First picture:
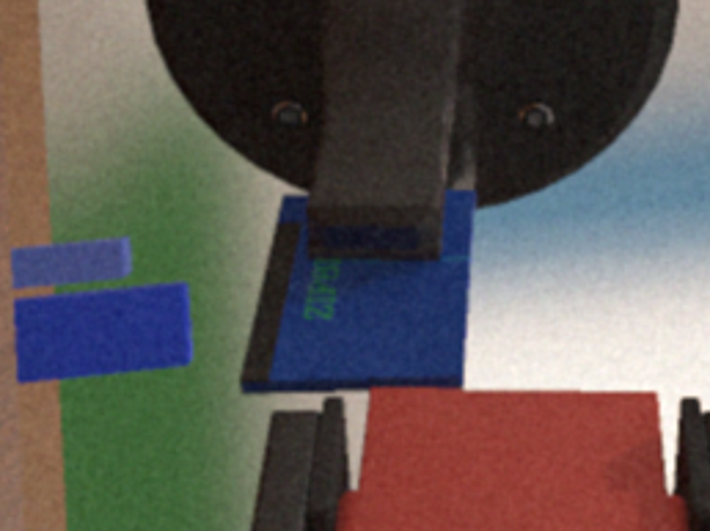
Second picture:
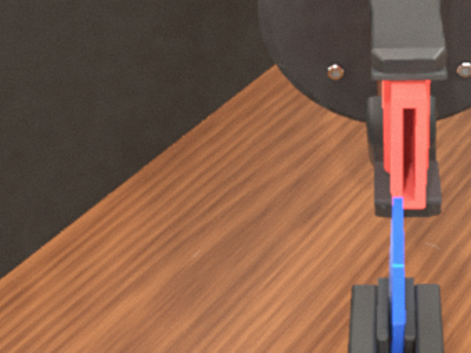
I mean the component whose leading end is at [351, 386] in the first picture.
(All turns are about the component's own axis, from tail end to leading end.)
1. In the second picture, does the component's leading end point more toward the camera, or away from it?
Away
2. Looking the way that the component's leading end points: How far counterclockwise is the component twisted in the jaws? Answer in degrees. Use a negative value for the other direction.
-3
